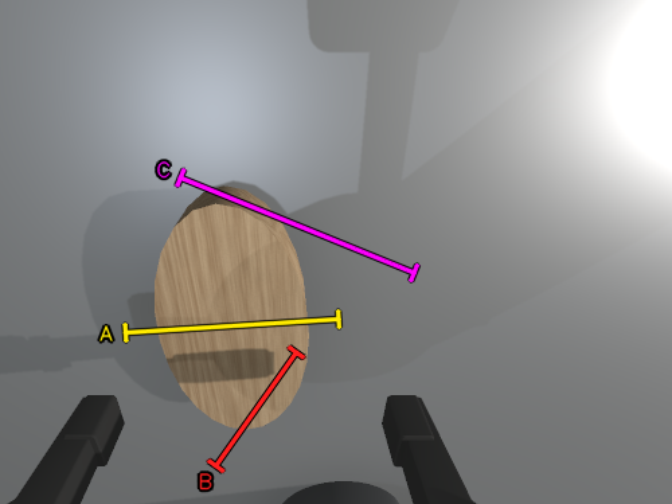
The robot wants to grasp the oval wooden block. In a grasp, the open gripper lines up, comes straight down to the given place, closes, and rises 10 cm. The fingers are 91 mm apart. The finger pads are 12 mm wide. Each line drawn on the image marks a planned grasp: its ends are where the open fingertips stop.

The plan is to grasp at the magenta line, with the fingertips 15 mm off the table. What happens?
It slips out as the fingers close.
